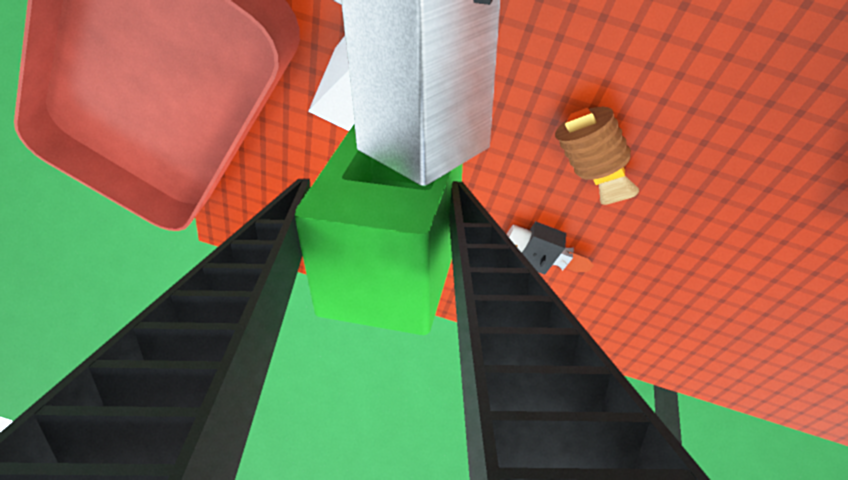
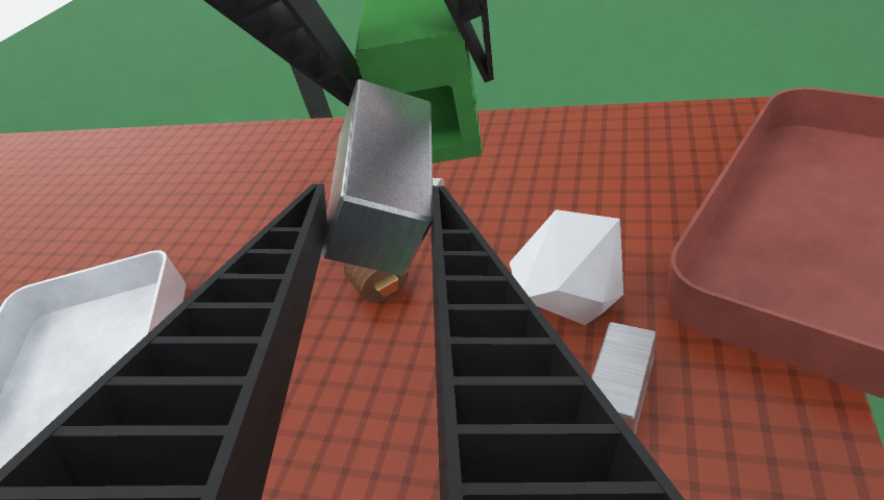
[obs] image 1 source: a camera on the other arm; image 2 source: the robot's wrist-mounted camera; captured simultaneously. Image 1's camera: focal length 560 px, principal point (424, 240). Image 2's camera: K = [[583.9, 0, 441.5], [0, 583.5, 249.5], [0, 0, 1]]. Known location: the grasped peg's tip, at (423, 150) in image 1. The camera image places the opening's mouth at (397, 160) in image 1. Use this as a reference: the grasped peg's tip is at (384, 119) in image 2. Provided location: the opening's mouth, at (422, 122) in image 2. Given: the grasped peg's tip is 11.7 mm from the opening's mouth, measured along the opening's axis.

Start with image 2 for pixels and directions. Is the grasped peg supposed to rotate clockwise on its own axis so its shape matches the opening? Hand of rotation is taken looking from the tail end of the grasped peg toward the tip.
No

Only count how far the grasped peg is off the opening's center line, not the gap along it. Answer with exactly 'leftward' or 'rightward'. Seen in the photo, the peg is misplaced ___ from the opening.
leftward

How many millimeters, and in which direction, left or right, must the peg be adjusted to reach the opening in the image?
14 mm, right

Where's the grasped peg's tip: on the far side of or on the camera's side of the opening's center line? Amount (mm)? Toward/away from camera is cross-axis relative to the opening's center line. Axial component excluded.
8 mm to the camera's side

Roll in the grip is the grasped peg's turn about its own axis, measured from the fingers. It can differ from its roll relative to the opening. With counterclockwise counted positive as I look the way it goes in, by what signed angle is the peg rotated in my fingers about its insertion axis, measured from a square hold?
-18.7°

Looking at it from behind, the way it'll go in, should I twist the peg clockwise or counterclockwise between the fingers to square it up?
counterclockwise

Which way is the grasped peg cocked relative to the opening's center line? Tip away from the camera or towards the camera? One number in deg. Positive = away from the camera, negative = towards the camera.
0.1
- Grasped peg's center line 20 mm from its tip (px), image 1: (422, 79)
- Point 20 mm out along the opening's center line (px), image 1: (394, 98)
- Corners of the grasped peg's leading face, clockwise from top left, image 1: (361, 151), (423, 119), (486, 149), (423, 186)
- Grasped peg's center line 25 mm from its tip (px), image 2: (380, 165)
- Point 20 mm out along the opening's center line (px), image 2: (422, 155)
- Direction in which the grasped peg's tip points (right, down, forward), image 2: [-0.03, -0.73, 0.68]
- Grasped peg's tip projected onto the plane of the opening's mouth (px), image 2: (385, 100)
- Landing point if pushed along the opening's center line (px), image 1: (424, 186)

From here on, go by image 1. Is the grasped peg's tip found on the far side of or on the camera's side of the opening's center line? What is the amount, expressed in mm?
14 mm to the camera's side

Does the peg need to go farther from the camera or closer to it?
Farther from the camera, by 14 mm.
